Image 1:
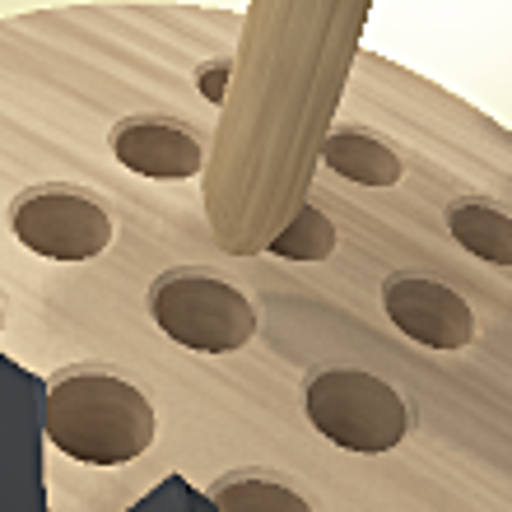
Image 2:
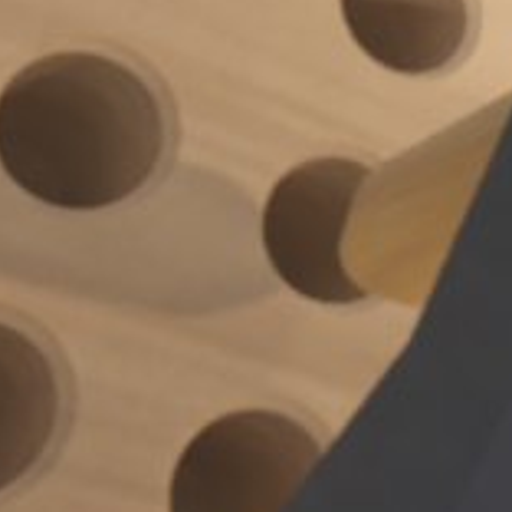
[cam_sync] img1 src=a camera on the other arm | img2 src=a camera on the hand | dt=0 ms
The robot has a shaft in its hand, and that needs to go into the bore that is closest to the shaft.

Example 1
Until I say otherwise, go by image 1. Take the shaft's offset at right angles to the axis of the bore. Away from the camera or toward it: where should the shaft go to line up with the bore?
Toward it

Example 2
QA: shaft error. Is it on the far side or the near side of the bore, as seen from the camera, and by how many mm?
Far side, 5.0 mm

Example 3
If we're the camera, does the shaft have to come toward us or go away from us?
toward us

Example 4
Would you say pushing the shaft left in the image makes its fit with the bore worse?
No

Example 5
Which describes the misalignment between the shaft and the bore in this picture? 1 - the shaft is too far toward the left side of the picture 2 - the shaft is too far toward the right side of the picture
2
